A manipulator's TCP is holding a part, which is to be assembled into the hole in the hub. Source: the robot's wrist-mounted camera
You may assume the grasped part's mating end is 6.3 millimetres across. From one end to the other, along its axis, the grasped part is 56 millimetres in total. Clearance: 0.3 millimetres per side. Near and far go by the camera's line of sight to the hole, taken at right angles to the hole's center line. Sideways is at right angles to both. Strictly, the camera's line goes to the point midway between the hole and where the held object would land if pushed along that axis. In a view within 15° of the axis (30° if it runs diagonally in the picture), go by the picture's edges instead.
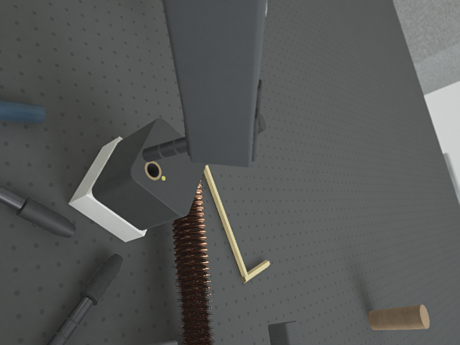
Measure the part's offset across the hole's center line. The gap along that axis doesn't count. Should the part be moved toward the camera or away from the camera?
away from the camera
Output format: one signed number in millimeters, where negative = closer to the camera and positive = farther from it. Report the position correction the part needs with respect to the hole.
5
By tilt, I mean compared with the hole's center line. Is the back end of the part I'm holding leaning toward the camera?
No.
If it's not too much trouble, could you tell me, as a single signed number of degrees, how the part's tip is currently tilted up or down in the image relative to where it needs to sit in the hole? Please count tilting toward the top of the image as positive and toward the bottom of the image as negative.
+10°
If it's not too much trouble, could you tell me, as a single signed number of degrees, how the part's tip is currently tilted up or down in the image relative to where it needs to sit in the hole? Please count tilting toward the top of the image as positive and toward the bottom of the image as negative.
+10°
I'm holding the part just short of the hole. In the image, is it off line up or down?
up
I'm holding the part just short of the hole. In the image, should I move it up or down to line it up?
down
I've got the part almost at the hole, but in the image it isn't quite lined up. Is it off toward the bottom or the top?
top
